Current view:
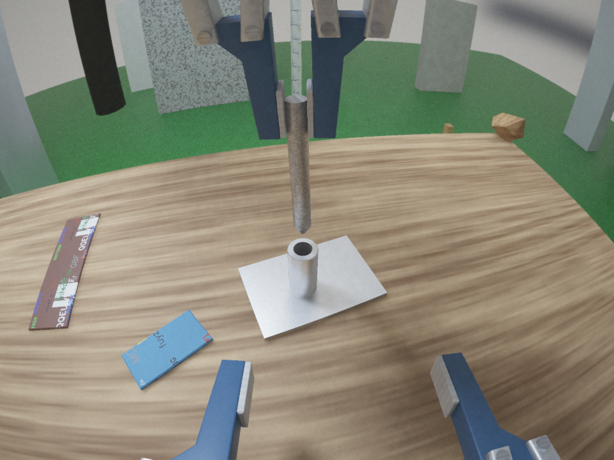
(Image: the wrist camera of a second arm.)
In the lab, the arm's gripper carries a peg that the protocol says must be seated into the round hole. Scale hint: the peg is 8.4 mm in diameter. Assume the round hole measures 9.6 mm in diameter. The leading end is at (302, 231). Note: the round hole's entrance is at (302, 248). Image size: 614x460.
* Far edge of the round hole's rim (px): (302, 241)
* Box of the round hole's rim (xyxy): [293, 241, 312, 255]
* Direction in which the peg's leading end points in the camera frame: [0.03, 0.71, 0.70]
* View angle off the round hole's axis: 43°
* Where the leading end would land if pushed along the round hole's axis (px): (302, 242)
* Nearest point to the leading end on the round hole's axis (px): (302, 238)
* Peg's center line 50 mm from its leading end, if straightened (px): (302, 140)
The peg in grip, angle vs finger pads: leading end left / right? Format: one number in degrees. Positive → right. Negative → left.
0
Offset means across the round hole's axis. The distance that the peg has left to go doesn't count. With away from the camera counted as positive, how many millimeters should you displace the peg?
-4 mm
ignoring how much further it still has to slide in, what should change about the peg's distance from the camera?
make it closer
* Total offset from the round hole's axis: 4 mm
